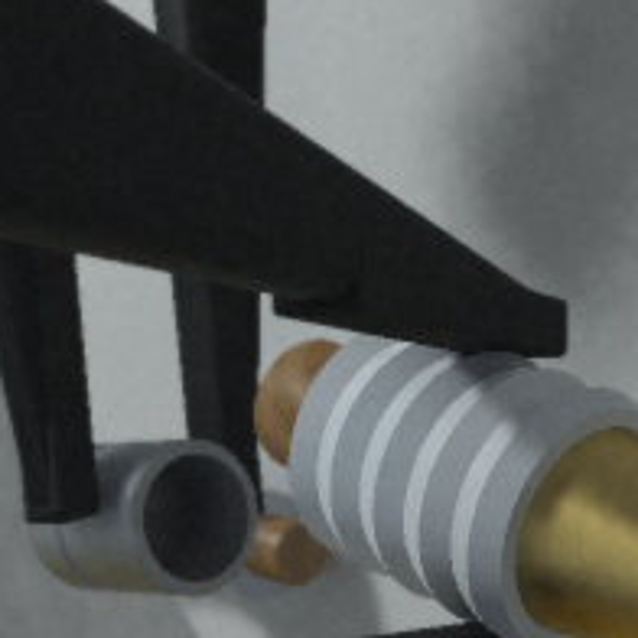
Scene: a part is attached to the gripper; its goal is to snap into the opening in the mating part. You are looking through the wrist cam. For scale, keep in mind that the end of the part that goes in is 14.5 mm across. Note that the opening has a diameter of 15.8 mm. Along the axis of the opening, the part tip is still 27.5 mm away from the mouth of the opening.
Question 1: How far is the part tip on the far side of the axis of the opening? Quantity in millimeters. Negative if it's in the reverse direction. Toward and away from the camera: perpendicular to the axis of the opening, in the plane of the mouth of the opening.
-6

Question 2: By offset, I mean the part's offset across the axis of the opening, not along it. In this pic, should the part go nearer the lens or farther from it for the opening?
Farther

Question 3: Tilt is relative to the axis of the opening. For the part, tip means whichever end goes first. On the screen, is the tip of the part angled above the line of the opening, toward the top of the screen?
Yes

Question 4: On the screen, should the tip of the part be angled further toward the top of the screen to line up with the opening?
No

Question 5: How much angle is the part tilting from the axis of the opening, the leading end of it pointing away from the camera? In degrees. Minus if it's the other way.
1.2

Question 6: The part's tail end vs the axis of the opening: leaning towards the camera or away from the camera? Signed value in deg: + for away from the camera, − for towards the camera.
-1.2

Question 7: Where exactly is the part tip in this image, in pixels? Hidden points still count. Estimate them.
(306, 402)

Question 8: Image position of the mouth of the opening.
(197, 517)

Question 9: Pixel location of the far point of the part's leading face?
(354, 403)

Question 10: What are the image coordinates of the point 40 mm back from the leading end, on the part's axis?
(572, 522)

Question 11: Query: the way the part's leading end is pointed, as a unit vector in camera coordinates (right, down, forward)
[-0.69, -0.32, 0.65]

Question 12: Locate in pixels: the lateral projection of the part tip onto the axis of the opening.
(348, 519)

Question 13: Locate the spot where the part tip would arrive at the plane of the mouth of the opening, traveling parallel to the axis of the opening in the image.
(156, 412)

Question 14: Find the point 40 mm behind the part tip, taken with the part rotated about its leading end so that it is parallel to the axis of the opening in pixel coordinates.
(592, 384)
